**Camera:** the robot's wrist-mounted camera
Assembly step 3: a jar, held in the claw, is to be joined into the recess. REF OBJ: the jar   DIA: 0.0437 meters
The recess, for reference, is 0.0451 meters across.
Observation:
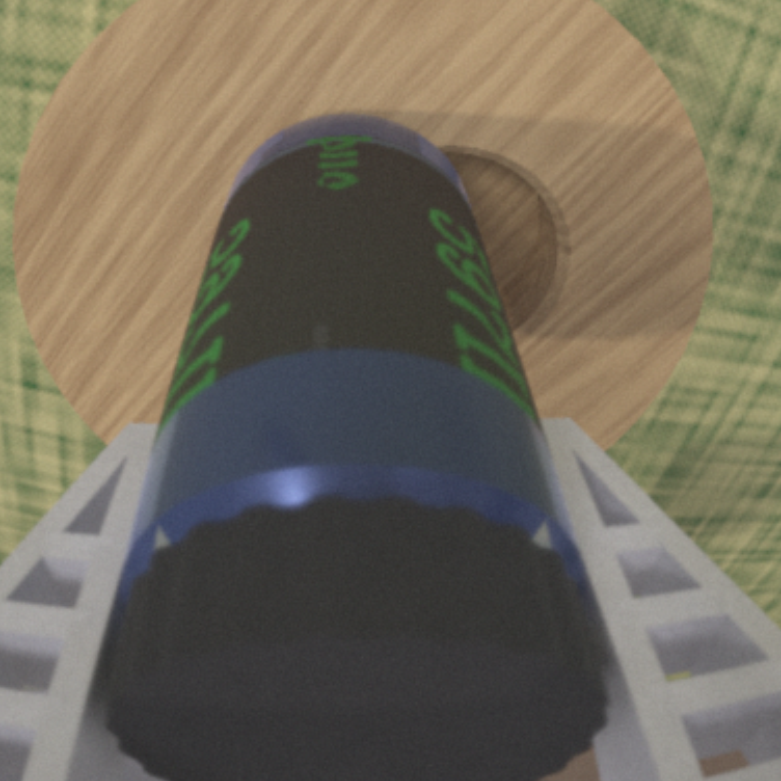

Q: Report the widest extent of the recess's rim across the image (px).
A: 240 px
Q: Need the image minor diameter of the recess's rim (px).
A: 205 px
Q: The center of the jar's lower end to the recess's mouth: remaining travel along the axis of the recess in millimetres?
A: 0.2 mm
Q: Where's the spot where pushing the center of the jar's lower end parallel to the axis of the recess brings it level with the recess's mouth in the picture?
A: (347, 225)
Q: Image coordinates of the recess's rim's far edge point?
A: (450, 363)
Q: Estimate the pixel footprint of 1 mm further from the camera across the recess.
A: 4.6
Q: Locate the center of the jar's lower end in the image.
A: (347, 225)
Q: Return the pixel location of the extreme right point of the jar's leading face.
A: (457, 212)
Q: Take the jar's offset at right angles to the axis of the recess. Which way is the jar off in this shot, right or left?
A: It's off to the left.
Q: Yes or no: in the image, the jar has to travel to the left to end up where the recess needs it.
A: No
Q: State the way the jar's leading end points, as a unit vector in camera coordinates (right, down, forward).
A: [-0.07, -0.47, 0.88]
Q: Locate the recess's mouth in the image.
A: (442, 268)
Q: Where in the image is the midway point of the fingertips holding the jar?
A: (349, 438)
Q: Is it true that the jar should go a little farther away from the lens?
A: Yes
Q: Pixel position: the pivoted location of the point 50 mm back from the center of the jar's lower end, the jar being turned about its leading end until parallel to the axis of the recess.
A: (349, 417)
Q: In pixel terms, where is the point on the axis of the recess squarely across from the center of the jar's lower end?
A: (442, 269)
